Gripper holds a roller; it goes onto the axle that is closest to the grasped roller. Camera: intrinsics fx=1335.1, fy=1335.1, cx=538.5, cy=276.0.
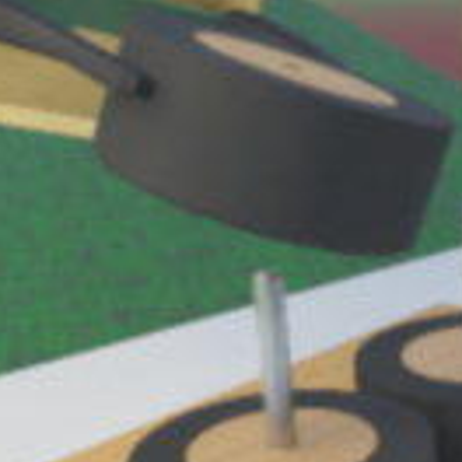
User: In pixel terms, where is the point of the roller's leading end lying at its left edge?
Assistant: (90, 147)
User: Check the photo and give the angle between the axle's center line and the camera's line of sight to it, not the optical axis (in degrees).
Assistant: 74°
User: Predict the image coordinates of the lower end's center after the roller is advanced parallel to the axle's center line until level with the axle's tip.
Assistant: (264, 281)
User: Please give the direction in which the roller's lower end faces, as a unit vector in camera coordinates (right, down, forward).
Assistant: [-0.34, 0.92, 0.19]
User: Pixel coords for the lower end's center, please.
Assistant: (257, 196)
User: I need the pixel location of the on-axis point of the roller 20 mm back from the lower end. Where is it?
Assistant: (295, 75)
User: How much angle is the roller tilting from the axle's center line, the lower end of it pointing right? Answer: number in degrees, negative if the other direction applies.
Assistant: -21
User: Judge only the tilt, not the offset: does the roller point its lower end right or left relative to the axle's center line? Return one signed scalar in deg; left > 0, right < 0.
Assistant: 21
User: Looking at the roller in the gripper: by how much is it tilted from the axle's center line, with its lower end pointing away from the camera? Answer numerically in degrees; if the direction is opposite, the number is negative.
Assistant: -1
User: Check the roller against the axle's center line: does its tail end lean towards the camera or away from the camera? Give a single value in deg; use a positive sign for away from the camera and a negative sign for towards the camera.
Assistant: 1
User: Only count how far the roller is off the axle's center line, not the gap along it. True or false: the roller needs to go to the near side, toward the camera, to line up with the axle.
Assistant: False
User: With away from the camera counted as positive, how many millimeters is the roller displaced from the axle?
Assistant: -5.8 mm
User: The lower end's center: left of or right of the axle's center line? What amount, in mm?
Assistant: left, 0.7 mm
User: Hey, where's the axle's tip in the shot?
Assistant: (267, 271)
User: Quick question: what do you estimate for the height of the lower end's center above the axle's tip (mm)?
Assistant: 14.0 mm
